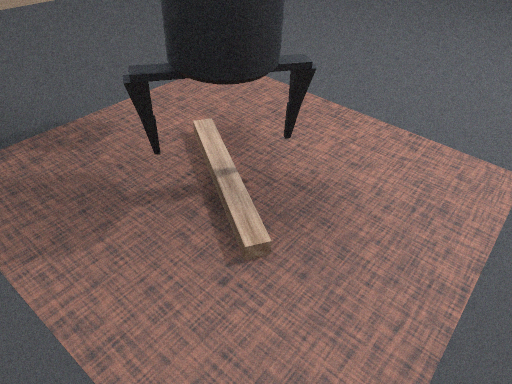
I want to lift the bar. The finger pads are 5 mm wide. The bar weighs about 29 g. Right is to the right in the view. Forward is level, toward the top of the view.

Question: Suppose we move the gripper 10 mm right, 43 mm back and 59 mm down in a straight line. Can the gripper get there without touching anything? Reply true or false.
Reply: false
